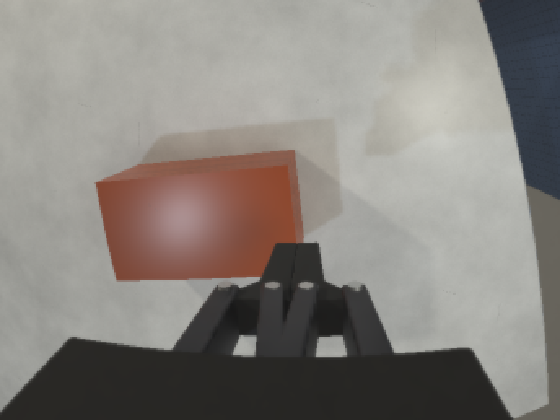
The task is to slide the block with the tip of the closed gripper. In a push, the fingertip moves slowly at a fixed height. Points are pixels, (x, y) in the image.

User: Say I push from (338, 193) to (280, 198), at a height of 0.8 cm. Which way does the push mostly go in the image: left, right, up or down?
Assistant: left

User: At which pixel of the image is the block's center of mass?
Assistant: (206, 213)

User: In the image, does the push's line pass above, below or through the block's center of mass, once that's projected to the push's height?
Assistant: Through it

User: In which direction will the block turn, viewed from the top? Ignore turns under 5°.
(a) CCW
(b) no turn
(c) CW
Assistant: b
